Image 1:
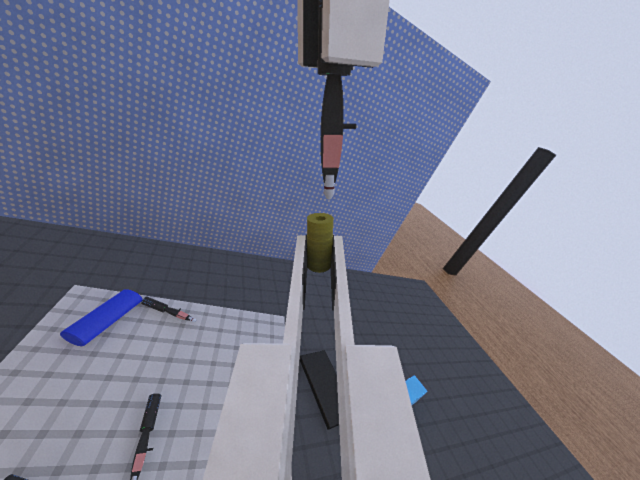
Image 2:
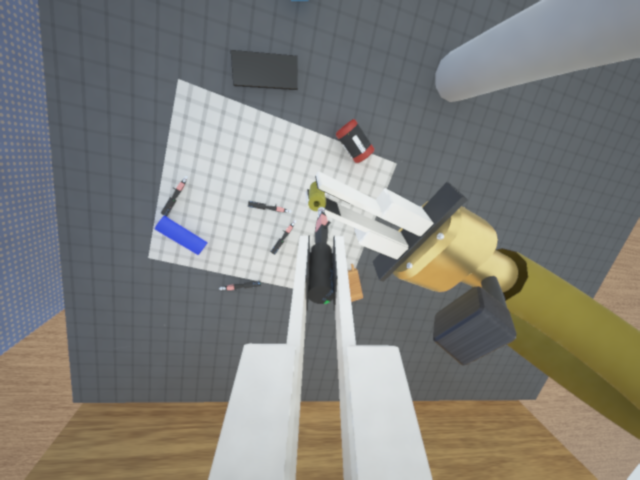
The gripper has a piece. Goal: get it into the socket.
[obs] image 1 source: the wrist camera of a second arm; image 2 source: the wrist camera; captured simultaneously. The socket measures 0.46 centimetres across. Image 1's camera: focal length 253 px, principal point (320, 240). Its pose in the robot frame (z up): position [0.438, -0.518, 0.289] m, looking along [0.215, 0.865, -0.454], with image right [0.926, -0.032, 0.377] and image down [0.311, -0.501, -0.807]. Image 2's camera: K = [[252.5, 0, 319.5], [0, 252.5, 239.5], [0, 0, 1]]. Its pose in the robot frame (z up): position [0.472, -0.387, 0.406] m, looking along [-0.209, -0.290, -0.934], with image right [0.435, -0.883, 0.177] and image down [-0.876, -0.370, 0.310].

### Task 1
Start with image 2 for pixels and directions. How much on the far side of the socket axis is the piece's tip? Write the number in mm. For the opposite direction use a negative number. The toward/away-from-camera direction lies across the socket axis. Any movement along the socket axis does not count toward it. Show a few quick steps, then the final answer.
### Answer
Image 2: tip at (321, 208), socket at (316, 204)
Image 1: tip at (328, 198), socket at (320, 217)
Let g be the gap along the axis, d the offset away from image 2's camera, and s the offset to the right in image 2
s ≈ 3.0 mm
In image 2 it looks 2.6 mm out along the axis: 0.47 g + 0.88 d - 0.02 s = 2.6
In image 1 it looks 7.6 mm out along the axis: 0.91 g - 0.2 d - 0.35 s = 7.6
Solving: g = 9.1 mm, d = -1.8 mm
Answer: -1.8

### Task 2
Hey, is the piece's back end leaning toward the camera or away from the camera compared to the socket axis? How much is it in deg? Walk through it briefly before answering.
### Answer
If it were straight, the piece would be seen about 29° from end-on
It's seen about 29° from end-on
Its back end leans 29 - 29 = 0°
Answer: 0 deg

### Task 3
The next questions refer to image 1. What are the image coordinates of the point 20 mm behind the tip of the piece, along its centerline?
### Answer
(331, 144)

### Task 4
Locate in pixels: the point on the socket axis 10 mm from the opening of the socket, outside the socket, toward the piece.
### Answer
(320, 194)

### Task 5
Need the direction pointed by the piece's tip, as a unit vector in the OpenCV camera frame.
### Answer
[-0.02, 0.88, 0.48]

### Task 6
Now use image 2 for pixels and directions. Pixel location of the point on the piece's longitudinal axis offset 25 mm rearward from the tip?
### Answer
(321, 232)

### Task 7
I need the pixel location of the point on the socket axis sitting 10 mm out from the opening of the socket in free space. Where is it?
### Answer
(316, 212)

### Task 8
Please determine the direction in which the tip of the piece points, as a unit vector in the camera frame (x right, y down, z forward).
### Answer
[0.01, -0.59, 0.81]

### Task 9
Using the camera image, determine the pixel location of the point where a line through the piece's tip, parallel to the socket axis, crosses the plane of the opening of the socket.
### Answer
(321, 201)

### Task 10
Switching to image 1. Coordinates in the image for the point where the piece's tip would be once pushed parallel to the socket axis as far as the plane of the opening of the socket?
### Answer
(327, 219)
